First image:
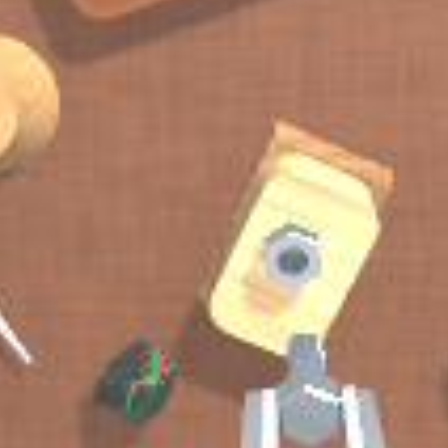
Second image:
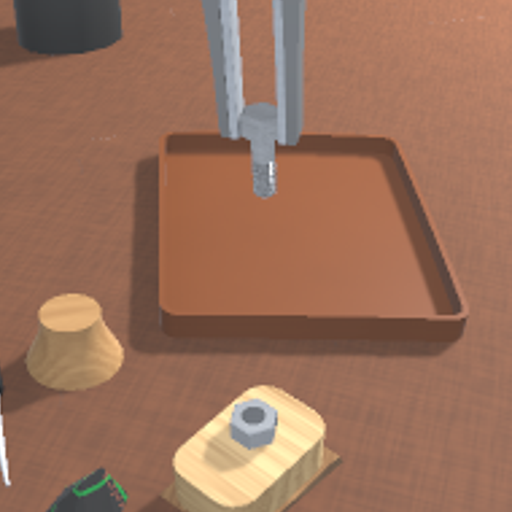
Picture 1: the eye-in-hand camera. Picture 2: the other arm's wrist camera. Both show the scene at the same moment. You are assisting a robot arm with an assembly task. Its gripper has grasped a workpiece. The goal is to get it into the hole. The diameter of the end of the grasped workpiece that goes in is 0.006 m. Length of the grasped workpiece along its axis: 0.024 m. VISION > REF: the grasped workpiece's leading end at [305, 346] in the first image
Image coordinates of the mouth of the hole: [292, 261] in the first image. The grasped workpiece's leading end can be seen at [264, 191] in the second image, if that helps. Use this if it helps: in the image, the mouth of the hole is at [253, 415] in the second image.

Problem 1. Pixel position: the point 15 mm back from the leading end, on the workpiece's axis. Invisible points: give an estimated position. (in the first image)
[308, 390]
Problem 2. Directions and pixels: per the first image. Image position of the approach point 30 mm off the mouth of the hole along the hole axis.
[295, 317]
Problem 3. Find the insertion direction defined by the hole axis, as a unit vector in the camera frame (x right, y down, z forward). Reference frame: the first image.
[0.01, -0.18, 0.98]
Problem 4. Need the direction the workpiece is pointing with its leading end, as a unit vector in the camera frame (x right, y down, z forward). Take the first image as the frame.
[0.01, -0.18, 0.98]
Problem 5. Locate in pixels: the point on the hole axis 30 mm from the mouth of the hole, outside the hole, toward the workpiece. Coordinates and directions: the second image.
[251, 342]
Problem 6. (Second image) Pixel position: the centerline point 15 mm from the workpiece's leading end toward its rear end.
[262, 141]
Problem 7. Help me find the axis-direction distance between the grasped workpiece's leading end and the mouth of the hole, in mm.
71
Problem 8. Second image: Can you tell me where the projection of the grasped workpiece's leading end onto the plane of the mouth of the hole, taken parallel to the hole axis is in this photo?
[268, 382]
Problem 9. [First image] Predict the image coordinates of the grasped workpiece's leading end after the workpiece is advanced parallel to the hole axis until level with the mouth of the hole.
[296, 204]
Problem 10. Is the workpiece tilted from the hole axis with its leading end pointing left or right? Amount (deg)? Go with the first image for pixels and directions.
0 degrees
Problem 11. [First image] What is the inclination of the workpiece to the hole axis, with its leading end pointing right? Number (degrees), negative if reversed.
0
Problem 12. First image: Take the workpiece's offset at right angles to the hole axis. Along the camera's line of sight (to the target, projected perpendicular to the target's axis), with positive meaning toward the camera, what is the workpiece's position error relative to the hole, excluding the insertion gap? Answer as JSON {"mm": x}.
{"mm": 14}
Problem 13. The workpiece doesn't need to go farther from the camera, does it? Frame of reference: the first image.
Yes, it does.
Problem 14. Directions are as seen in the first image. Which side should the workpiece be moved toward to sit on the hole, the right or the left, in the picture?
left
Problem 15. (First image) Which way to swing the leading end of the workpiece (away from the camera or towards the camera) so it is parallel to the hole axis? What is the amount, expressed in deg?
0 degrees
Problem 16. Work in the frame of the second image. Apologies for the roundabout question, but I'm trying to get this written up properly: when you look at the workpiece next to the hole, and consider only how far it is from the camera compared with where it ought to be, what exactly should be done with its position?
Move it closer to the camera
